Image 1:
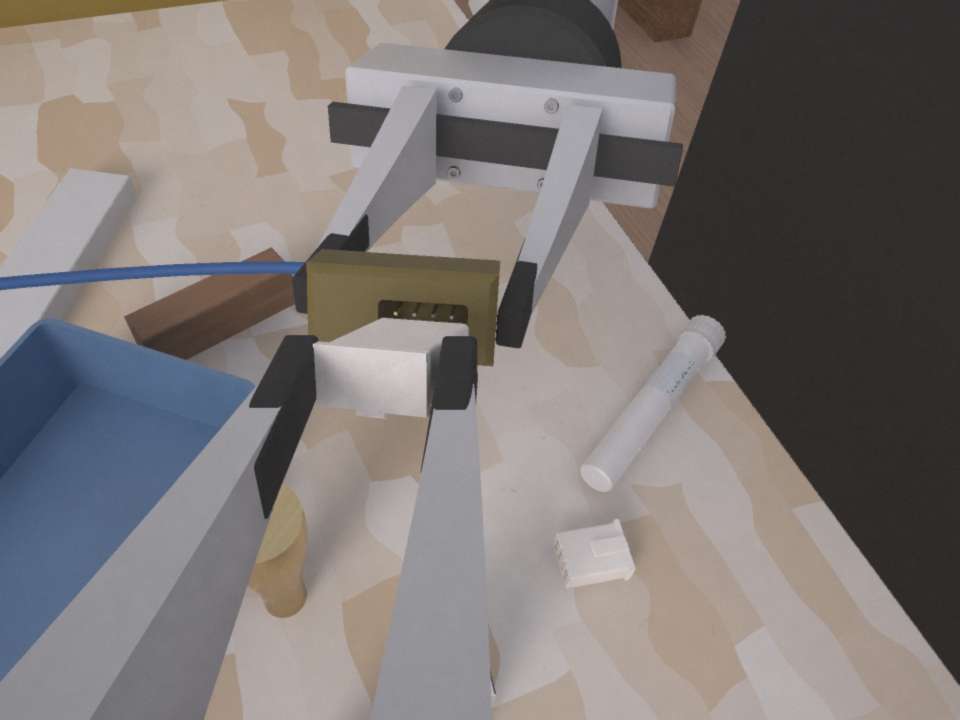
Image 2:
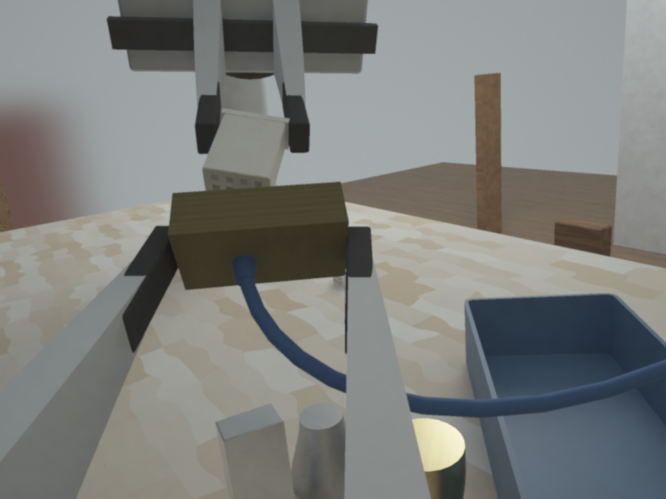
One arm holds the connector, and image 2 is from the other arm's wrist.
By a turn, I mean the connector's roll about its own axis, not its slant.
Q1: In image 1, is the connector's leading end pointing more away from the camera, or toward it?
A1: Away
